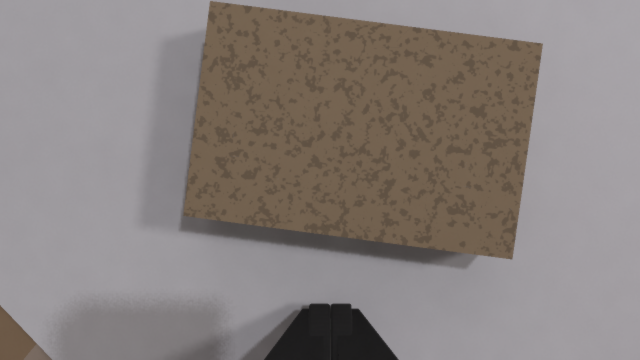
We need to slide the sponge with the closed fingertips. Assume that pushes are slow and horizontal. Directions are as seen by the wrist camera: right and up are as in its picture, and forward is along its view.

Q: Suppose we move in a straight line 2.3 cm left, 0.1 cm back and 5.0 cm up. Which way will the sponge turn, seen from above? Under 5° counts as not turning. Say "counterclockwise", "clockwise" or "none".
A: clockwise
